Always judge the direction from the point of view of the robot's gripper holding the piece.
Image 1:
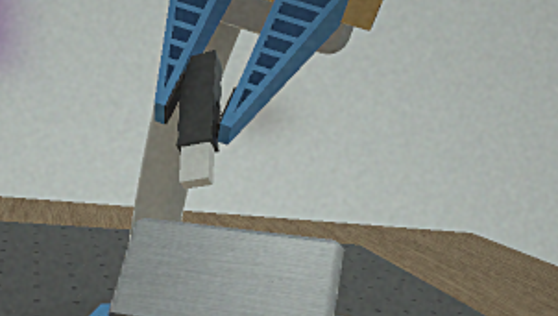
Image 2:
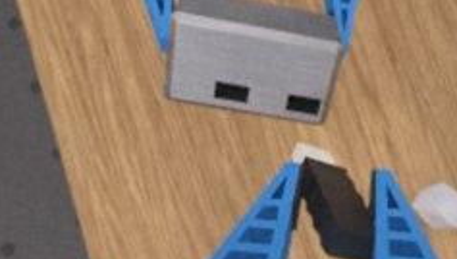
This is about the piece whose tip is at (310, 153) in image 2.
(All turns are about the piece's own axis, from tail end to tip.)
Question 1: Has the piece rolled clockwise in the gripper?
Yes
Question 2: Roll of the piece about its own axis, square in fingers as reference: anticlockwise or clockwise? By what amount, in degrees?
22 deg clockwise
